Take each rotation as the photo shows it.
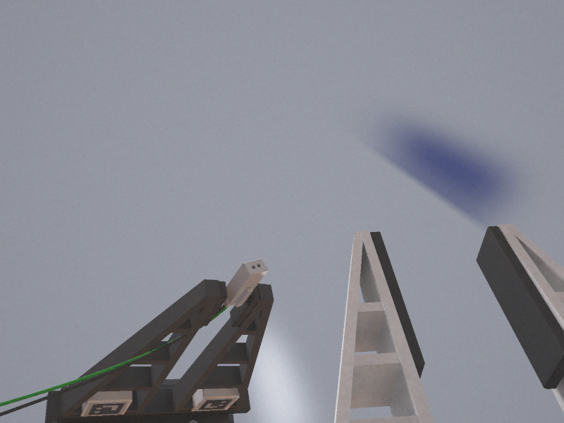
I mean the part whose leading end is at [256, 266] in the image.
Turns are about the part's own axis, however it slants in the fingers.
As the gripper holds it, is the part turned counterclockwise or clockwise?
counterclockwise
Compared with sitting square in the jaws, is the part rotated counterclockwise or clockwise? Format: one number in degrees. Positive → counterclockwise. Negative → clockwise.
22
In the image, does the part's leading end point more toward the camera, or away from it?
toward
